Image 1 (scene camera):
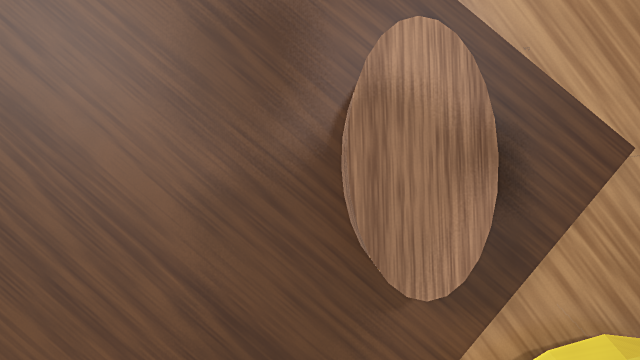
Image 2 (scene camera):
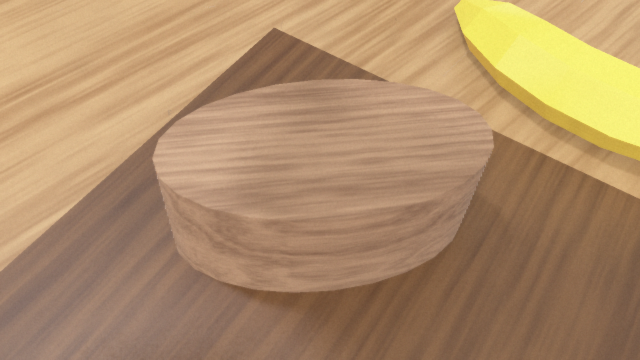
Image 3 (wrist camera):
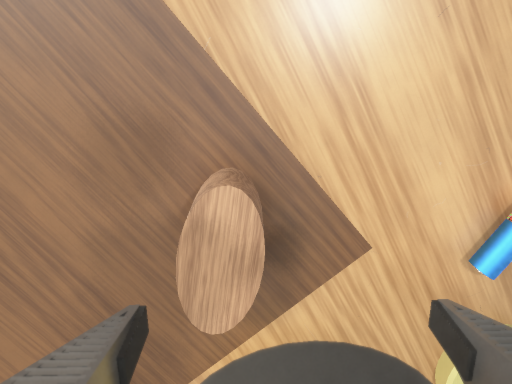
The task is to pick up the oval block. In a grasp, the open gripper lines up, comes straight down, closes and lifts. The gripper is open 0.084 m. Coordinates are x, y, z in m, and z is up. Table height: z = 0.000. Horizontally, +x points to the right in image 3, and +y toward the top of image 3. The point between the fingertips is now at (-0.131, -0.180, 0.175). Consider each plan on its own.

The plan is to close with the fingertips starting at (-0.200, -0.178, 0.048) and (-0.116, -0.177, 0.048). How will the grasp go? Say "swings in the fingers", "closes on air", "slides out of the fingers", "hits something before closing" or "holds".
closes on air

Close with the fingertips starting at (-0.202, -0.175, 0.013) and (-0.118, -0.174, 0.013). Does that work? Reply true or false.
false

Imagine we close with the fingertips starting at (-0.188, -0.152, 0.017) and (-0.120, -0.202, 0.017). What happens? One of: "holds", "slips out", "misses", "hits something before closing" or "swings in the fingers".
slips out

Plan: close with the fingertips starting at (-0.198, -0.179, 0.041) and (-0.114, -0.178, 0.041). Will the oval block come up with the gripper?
No.

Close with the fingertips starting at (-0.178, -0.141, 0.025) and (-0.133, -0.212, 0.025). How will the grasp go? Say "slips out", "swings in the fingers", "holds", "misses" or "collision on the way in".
collision on the way in

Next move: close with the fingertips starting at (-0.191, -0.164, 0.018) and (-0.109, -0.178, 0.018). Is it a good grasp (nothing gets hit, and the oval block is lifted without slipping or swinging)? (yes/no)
no

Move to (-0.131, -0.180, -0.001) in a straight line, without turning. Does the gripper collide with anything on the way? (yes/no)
yes

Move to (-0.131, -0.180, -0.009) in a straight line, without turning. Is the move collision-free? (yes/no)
no

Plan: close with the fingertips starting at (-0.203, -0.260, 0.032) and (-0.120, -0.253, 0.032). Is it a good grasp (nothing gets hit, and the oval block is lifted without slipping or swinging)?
Yes.

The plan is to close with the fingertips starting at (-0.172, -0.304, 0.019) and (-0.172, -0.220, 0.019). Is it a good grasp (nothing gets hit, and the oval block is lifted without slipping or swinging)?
No
